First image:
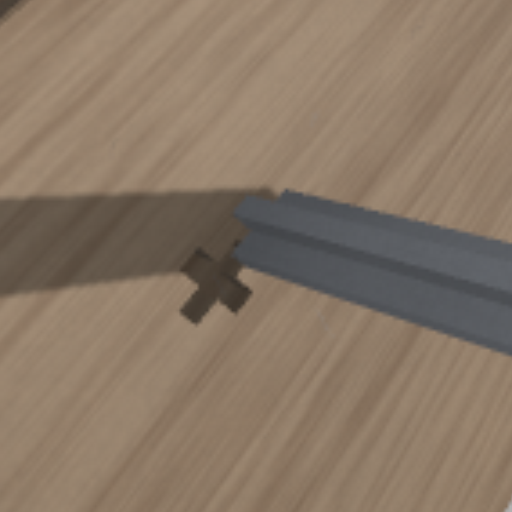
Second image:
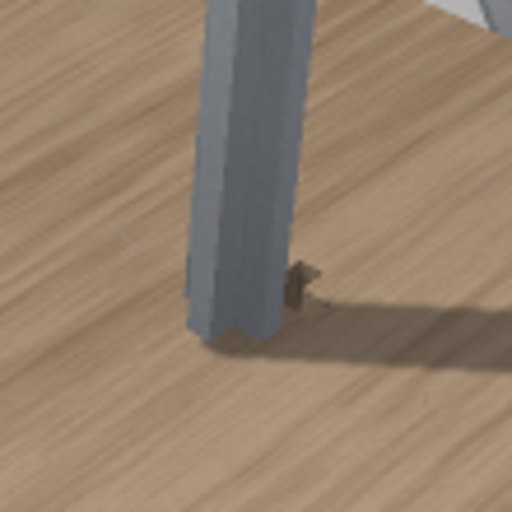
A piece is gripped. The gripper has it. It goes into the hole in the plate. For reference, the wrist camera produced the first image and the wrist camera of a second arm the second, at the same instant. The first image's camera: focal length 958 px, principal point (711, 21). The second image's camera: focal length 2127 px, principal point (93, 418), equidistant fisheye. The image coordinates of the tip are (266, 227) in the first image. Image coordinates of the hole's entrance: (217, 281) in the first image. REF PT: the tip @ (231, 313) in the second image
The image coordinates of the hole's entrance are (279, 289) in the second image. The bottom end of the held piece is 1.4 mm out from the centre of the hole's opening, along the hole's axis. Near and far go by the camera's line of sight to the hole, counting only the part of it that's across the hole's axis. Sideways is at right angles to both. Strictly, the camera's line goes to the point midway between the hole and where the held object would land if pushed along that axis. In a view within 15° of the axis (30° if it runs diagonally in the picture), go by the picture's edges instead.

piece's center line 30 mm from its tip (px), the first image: (448, 279)
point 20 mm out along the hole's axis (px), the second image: (290, 91)
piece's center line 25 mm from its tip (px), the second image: (255, 59)
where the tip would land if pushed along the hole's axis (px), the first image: (258, 225)
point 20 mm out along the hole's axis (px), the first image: (337, 322)
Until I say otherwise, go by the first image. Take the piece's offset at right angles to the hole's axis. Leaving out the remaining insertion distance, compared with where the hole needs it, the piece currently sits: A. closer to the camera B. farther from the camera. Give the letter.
B
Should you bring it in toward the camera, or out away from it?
In toward the camera
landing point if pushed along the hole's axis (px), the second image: (231, 326)
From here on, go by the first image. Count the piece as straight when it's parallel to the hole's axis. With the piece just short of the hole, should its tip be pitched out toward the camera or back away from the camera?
Out toward the camera
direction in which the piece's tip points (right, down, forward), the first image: [-0.82, -0.04, 0.57]
